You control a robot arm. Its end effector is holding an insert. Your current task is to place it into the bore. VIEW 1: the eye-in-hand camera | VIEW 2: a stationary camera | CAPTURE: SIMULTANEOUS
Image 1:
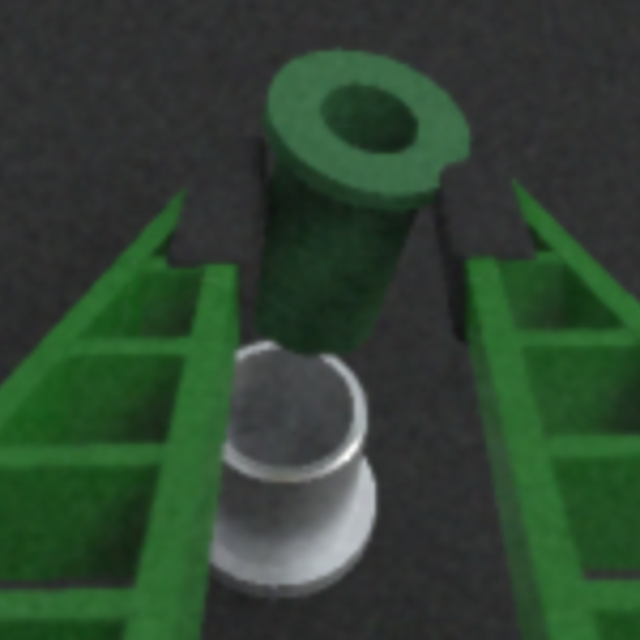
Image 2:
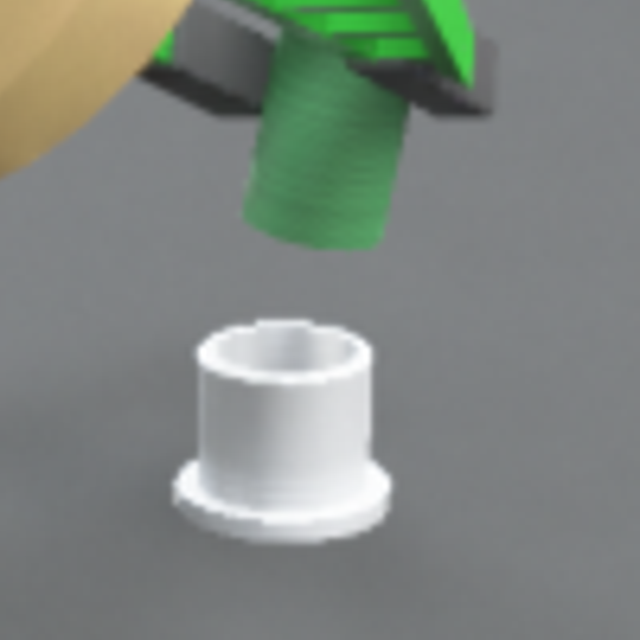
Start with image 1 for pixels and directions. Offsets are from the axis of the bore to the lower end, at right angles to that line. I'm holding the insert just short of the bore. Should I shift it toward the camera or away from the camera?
I should shift it toward the camera.

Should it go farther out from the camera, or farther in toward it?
Farther in toward the camera, 3.1 mm.

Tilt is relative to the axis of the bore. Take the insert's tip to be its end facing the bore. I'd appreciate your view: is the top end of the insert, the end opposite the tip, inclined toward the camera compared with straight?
No

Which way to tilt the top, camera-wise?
Toward the camera.

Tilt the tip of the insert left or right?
Right

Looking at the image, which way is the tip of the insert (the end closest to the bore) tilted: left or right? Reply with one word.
left

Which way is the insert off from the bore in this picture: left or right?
right

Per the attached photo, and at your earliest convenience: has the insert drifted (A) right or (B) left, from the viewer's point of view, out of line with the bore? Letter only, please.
A

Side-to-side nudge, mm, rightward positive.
-1.4 mm
